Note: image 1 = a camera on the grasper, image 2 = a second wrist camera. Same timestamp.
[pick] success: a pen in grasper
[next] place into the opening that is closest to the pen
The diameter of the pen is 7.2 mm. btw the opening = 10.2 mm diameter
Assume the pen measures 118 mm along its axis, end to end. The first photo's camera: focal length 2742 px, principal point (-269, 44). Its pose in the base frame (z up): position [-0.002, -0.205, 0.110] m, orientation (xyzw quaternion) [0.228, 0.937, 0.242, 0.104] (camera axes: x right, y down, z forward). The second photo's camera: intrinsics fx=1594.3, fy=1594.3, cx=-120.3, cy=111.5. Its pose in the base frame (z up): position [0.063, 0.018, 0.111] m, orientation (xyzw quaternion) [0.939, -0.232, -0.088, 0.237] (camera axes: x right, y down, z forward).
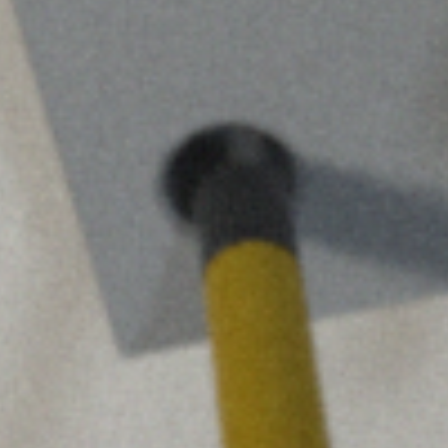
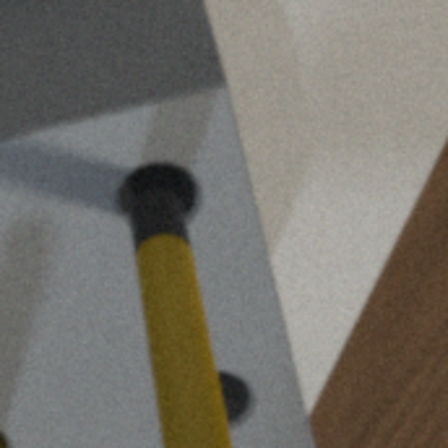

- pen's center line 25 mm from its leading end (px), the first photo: (268, 395)
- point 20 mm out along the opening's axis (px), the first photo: (251, 340)
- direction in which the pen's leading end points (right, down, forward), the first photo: [0.08, -0.50, 0.86]
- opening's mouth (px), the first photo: (231, 185)
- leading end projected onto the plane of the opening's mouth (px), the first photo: (239, 181)
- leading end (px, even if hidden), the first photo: (241, 194)
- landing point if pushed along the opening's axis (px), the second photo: (153, 200)
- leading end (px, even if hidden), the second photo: (155, 208)
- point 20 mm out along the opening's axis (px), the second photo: (174, 285)
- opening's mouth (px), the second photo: (158, 198)
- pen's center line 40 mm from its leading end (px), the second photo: (190, 405)
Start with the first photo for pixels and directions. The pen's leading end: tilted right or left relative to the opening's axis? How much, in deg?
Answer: 0 degrees
